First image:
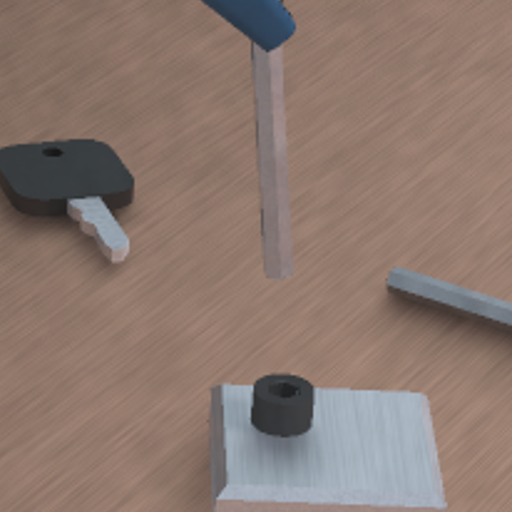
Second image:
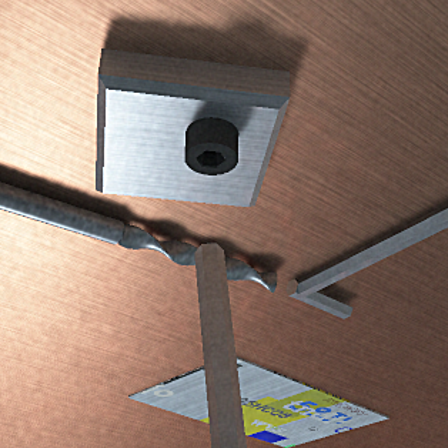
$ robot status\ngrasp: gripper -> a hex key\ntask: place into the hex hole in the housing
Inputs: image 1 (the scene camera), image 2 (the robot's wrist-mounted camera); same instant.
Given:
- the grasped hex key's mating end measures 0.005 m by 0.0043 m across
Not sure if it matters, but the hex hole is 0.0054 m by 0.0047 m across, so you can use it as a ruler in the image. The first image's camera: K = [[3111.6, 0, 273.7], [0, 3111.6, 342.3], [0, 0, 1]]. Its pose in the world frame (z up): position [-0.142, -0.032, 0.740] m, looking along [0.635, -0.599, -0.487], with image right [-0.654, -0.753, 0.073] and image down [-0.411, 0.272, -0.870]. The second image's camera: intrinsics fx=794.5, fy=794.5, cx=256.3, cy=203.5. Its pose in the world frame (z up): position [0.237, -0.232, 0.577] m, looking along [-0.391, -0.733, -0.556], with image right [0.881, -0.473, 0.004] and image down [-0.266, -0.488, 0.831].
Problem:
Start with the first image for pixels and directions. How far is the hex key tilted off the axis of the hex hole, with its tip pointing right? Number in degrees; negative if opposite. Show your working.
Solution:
Tip at (278, 274)
30 mm back along its center line: (268, 95)
If it were straight, that would be at (293, 102)
The difference has a component of 24.7 px left
At about 6.49 px/mm, that's 24.7 / 6.49 = 3.8 mm
Its back end leans asin(3.8 / 30) = 7° that way, so its tip points right
=> 7
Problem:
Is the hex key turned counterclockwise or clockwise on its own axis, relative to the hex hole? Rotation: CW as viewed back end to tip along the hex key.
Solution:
counterclockwise
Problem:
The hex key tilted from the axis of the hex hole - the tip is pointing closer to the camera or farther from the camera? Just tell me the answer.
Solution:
closer
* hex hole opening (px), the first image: (284, 389)
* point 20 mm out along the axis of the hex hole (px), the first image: (293, 280)
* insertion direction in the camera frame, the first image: [-0.07, 0.87, 0.49]
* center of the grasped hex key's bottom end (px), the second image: (208, 250)
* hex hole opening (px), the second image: (211, 159)
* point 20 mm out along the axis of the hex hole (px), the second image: (208, 252)
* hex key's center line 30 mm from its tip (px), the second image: (225, 415)
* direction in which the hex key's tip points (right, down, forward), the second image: [-0.12, -0.77, 0.63]
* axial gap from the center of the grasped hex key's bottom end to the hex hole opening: 21.0 mm
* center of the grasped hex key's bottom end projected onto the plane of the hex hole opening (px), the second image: (212, 151)
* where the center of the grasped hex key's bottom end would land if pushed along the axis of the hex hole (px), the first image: (268, 388)
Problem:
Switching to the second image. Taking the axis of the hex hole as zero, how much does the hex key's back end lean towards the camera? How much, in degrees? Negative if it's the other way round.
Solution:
6
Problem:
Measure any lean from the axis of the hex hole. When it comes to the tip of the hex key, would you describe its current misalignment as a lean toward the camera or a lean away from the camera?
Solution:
Away
